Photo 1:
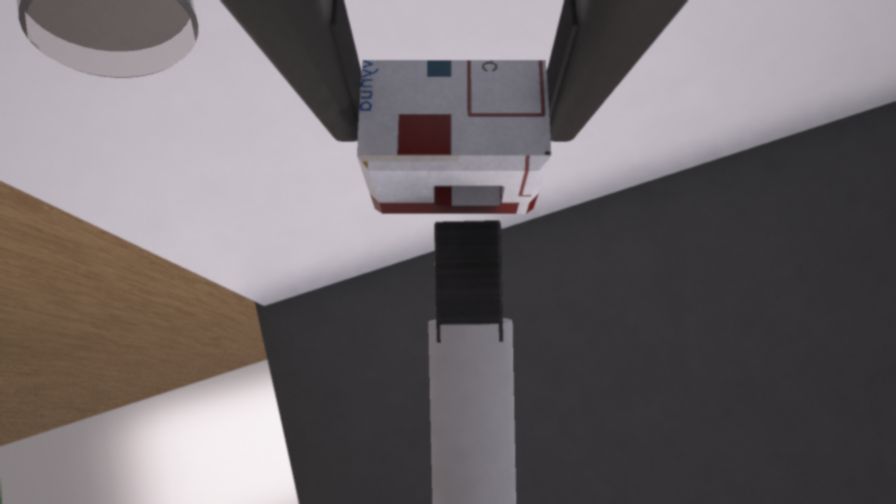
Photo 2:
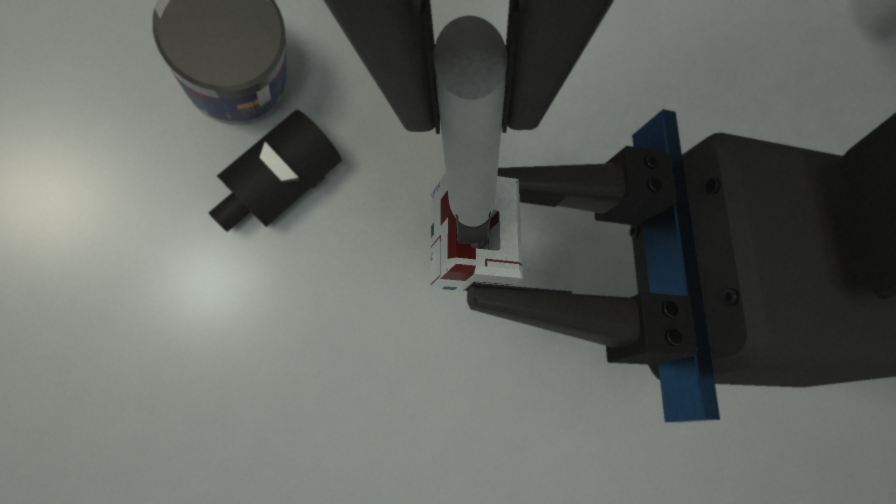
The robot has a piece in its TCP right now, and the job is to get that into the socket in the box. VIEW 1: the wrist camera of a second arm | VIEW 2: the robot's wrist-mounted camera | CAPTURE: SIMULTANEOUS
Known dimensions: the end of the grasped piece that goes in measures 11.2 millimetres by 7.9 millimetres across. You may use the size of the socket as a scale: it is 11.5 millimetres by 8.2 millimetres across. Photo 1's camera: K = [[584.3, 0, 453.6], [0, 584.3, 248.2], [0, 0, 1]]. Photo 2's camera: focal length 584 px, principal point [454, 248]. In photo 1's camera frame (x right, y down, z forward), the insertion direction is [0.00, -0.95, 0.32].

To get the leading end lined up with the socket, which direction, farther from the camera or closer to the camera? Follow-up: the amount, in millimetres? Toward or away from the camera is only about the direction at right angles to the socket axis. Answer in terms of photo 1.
4.7 mm closer
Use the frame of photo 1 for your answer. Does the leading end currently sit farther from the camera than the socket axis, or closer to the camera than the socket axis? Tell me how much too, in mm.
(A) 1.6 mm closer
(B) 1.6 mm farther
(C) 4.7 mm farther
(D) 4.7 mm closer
C
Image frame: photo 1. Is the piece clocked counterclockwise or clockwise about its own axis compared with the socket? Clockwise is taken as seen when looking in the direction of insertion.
counterclockwise
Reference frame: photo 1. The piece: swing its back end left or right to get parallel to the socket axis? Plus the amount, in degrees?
1° left
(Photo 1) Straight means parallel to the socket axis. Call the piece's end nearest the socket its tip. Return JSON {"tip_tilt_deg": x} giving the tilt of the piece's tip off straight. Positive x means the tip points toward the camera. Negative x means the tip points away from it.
{"tip_tilt_deg": 19}
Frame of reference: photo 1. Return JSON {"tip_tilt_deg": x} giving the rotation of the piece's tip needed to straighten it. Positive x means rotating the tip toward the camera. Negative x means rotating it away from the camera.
{"tip_tilt_deg": -19}
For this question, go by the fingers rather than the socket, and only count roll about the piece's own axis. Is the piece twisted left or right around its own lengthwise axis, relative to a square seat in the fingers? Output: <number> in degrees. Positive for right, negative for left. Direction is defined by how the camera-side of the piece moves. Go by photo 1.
-3
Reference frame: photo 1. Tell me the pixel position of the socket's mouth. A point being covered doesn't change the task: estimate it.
[468, 195]
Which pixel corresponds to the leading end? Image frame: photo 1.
[468, 221]
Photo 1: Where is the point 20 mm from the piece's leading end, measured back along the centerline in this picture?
[470, 338]
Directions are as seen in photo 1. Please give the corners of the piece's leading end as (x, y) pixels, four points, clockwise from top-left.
[435, 221], [499, 219], [498, 221], [438, 222]
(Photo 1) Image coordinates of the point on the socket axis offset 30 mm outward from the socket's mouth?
[469, 381]
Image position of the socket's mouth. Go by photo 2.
[485, 228]
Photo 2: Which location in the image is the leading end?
[472, 223]
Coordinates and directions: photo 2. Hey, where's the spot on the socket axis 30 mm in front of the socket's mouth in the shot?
[533, 181]
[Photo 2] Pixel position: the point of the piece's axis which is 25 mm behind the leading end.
[471, 182]
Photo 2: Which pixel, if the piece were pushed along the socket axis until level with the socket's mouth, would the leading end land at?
[468, 227]
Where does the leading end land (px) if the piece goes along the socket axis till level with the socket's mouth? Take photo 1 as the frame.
[467, 206]
